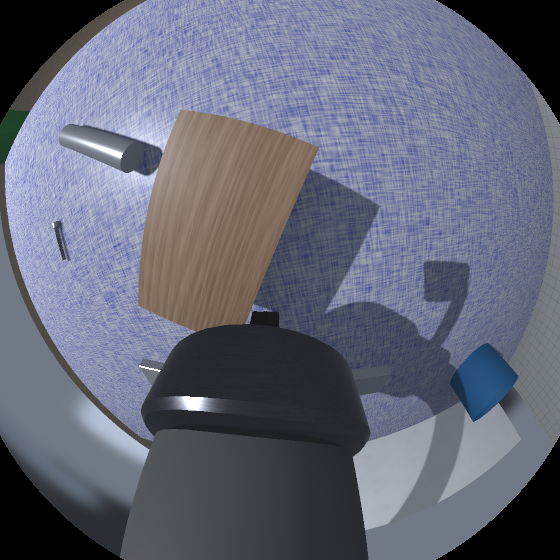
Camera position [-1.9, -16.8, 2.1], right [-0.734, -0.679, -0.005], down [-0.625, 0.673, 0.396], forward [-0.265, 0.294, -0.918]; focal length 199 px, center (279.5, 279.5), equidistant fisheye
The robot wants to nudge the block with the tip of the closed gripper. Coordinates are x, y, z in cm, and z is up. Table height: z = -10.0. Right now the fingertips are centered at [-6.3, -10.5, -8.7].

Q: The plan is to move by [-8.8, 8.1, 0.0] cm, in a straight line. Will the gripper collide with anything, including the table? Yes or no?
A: No

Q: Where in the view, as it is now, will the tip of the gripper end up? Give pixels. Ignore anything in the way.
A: [279, 411]

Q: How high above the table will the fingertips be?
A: 1.3 cm
